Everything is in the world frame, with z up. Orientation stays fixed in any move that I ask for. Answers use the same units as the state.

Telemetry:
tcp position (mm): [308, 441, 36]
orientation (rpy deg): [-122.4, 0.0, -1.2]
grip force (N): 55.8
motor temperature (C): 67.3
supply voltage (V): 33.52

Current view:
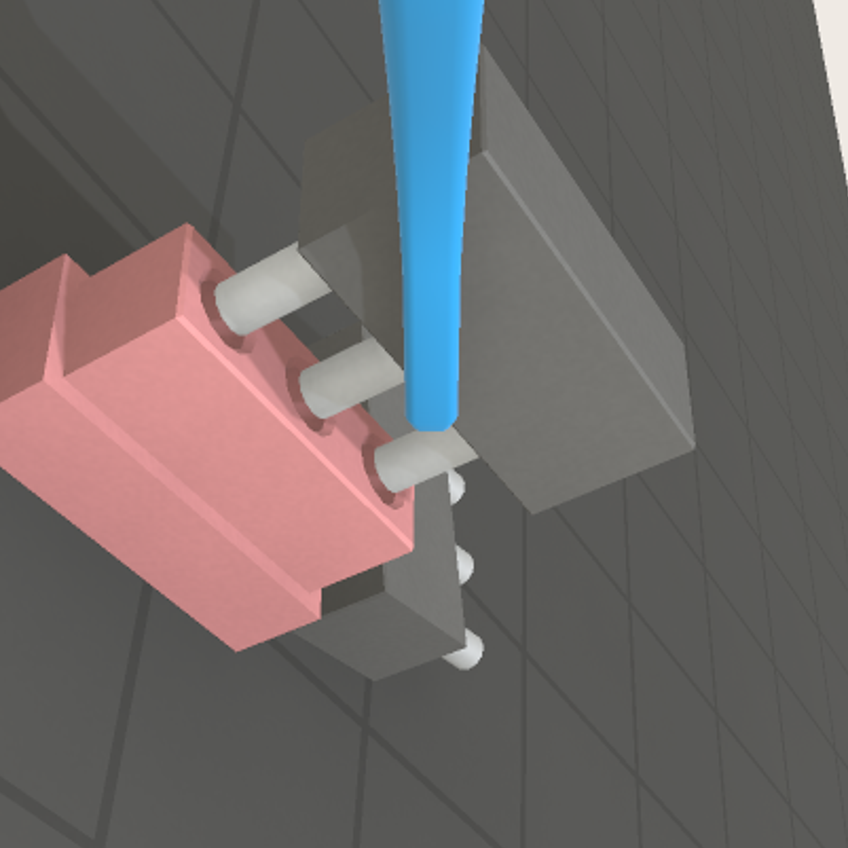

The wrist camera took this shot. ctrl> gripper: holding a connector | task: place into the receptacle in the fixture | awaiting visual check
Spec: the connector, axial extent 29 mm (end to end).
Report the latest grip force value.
55.8 N
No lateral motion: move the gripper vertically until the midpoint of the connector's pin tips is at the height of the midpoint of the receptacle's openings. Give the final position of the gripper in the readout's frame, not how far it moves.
[308, 441, 36]
